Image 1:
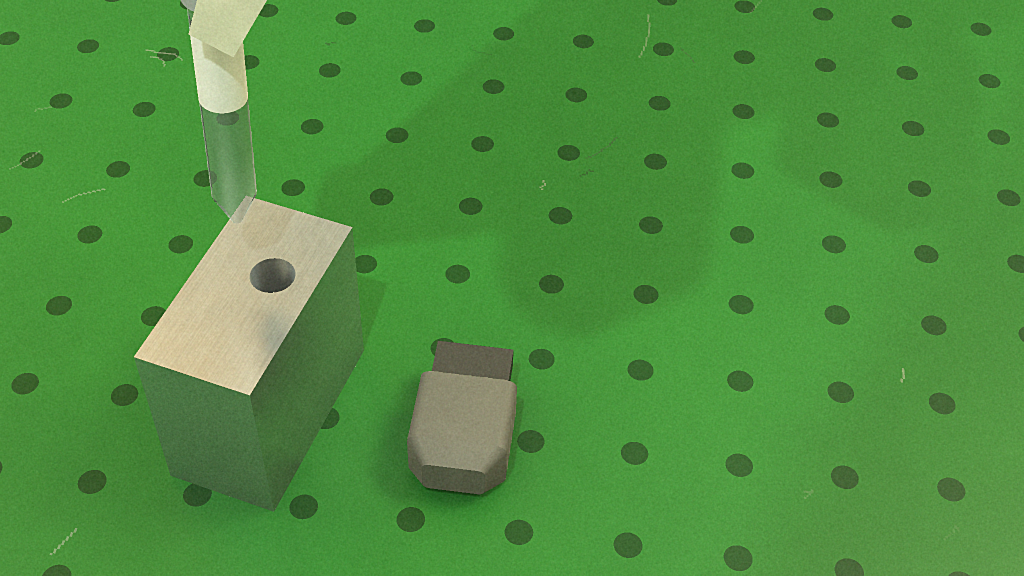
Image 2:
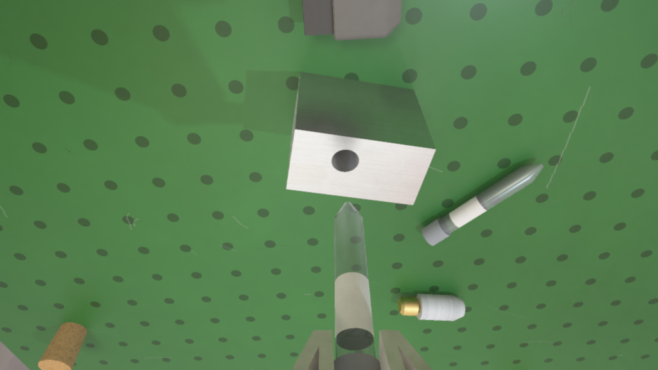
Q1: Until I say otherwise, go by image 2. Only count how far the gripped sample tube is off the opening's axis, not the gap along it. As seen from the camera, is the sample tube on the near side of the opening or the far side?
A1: far
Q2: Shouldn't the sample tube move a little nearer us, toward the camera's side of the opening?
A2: Yes
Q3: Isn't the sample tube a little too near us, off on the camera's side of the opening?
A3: No
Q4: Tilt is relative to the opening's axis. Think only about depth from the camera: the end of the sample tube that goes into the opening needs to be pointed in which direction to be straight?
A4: Toward the camera
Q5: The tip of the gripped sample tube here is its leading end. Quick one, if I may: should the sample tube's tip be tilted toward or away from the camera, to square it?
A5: Toward
